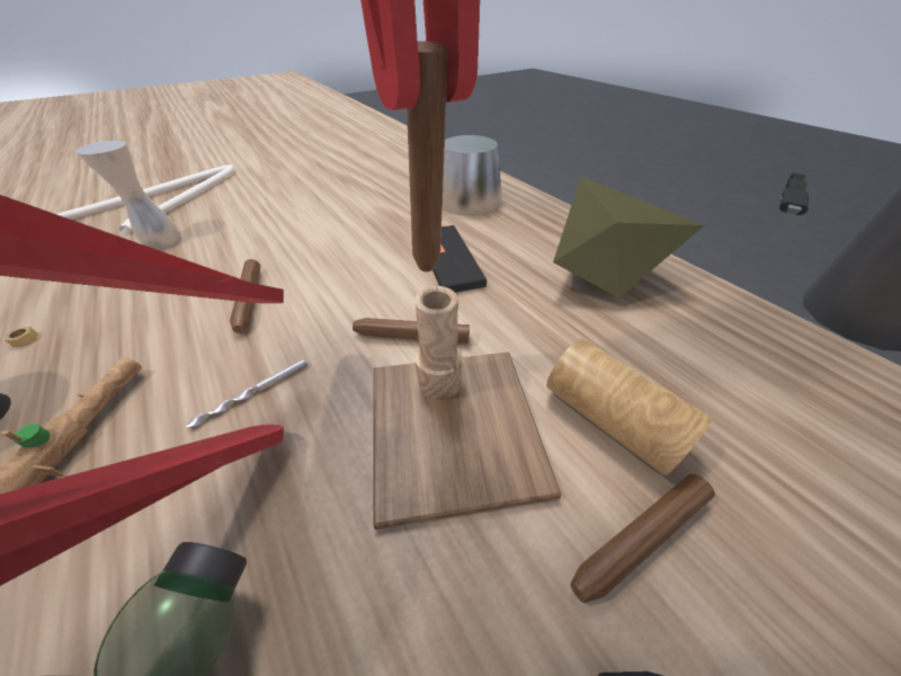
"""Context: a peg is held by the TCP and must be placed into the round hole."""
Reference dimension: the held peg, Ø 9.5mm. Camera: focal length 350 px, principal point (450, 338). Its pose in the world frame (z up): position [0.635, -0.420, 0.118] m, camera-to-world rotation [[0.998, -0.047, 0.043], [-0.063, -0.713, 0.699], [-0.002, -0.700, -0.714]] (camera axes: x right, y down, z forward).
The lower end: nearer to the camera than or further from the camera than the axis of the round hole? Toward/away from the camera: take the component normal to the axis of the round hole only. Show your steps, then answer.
Lower end at (426, 266), round hole at (436, 298)
Gap along the axis ≈ 8.4 mm
Pushed straight in, it lands at (427, 286)
Its miss has a component of 12.9 px further from the camera
Scale that way ≈ 1.74 px/mm
Offset = 12.9 / 1.74 = 7.4 mm
Answer: further

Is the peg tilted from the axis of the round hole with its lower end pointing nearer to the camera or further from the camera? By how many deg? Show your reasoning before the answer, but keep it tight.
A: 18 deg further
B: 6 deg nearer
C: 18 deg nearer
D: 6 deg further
If it were straight, the peg would be seen about 56° from end-on
It's seen about 50° from end-on
Its rear end leans 56 - 50 = 6° nearer to the camera, so its lower end points further from the camera
Answer: D

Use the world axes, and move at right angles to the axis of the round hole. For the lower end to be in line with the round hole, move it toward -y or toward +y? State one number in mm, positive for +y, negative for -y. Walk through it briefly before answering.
Move to the right ≈ 3.0 mm, along [1.00, 0.00, 0.00]
Move further from the camera ≈ -7.4 mm, along [0.00, 1.00, 0.00]
y: 3.0 × 0.0 + -7.4 × 1.0 = -7.4 mm
Answer: -7.4

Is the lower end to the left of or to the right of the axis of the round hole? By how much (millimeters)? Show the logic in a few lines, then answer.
Lower end at (426, 266), round hole at (436, 298)
Gap along the axis ≈ 8.4 mm
Pushed straight in, it lands at (427, 286)
Its miss has a component of 8.3 px to the left
Scale that way ≈ 2.79 px/mm
Offset = 8.3 / 2.79 = 3.0 mm
Answer: 3.0 mm left

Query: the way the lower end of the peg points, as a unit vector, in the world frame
[-0.05, 0.10, -0.99]

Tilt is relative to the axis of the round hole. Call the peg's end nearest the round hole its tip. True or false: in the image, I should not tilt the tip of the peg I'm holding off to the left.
True

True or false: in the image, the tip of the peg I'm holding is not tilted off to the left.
False

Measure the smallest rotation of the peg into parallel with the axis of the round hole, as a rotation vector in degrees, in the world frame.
[-6, -3, 0]
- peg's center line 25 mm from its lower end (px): (426, 199)
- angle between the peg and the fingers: 10 deg
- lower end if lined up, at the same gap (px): (435, 279)
